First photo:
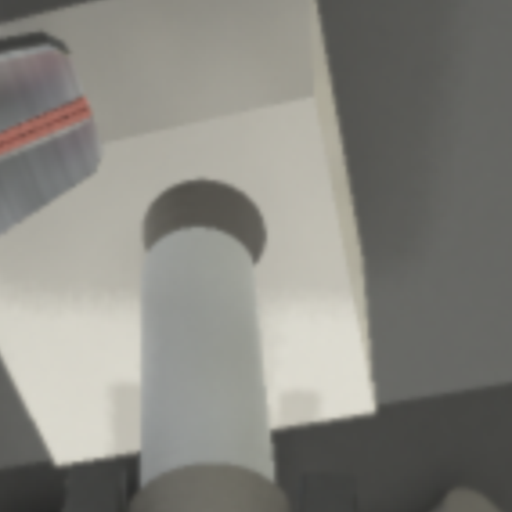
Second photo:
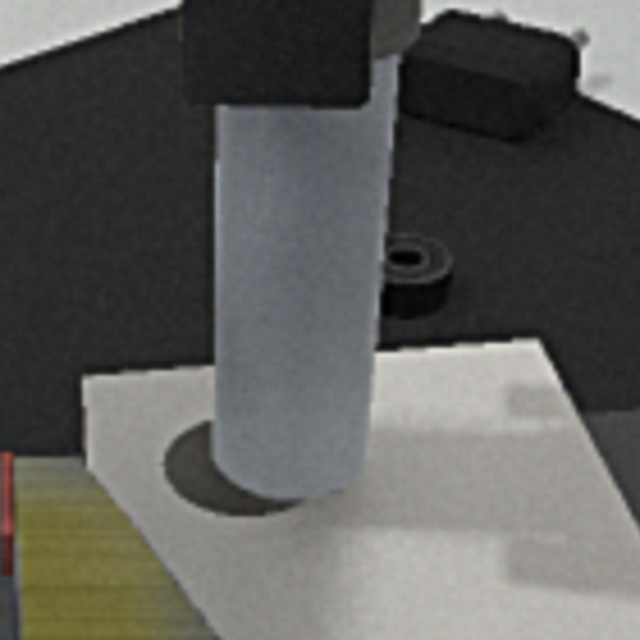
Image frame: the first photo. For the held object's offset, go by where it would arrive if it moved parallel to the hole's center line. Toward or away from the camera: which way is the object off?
Away from the camera
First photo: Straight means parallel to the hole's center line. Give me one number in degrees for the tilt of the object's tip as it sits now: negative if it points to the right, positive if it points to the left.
+3.4°
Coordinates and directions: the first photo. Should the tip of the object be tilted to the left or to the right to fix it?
The tip should be tilted to the right.
